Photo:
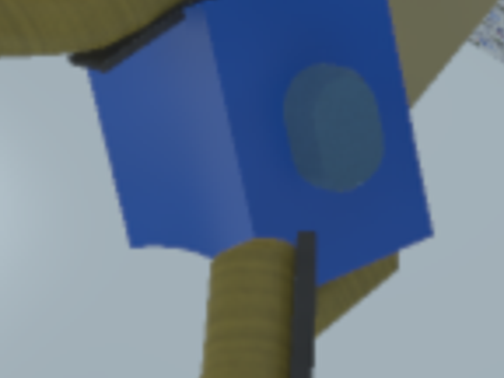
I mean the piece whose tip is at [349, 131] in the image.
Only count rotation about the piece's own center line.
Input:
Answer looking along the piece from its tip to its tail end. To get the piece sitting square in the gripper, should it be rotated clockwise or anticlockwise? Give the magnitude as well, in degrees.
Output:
anticlockwise, 16.0°
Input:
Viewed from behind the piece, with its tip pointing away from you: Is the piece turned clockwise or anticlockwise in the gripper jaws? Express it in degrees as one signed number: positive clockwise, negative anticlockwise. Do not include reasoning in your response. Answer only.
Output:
-16.0
